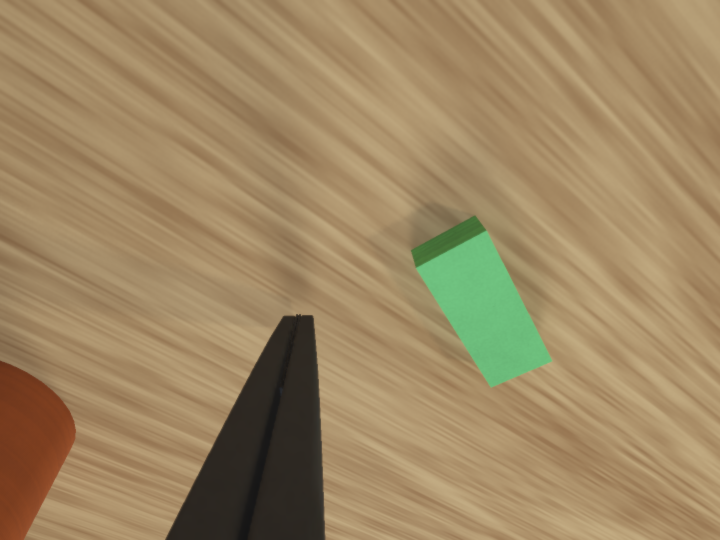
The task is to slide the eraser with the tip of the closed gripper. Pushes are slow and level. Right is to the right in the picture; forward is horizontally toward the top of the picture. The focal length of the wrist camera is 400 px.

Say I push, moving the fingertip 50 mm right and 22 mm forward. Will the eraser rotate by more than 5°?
Yes

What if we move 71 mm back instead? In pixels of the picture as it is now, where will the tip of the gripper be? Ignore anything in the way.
(313, 476)

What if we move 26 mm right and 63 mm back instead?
(380, 462)
